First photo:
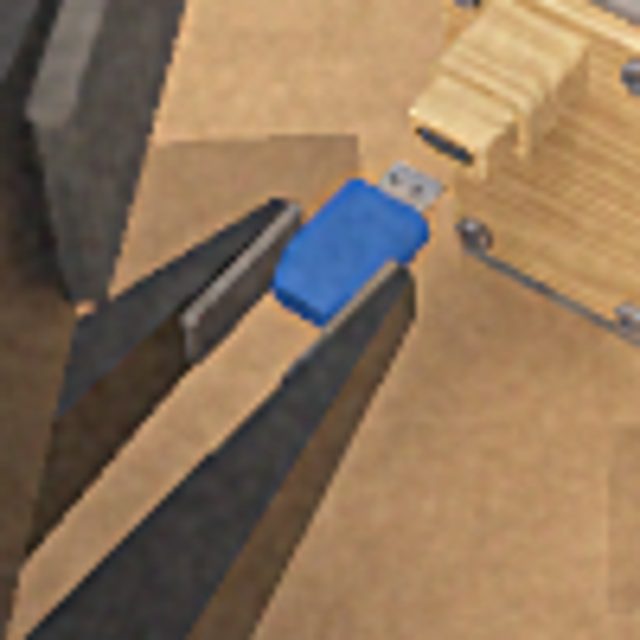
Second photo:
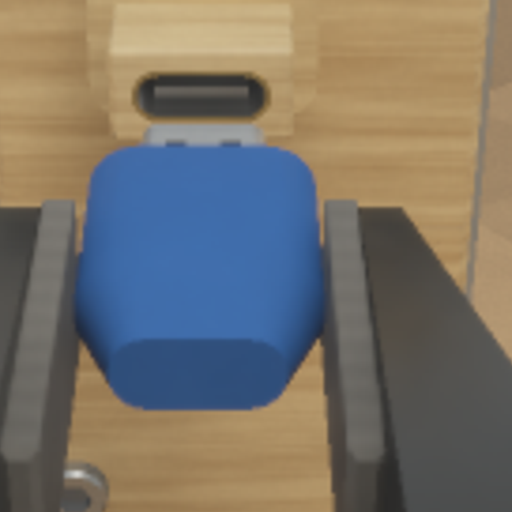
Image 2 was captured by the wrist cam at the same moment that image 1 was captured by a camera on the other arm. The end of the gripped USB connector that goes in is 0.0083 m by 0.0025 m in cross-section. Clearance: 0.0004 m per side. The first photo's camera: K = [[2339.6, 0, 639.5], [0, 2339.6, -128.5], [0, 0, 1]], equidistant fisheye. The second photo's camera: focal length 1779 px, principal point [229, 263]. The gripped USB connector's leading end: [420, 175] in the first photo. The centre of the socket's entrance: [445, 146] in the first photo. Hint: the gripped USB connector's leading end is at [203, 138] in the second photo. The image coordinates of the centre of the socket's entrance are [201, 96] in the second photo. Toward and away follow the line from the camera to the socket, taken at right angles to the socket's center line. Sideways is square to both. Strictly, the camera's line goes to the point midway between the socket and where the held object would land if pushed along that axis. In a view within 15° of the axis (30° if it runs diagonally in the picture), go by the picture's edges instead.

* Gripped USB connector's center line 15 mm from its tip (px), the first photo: [354, 247]
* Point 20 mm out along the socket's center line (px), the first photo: [358, 240]
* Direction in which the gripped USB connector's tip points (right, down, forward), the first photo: [0.54, -0.57, 0.62]
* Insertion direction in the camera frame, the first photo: [0.54, -0.57, 0.62]
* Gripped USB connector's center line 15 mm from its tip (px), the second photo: [200, 256]
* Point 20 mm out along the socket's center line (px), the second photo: [196, 245]
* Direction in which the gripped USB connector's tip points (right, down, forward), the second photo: [0.00, -0.53, 0.85]
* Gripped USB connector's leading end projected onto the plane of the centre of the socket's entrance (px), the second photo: [205, 96]
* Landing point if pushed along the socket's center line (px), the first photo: [447, 147]
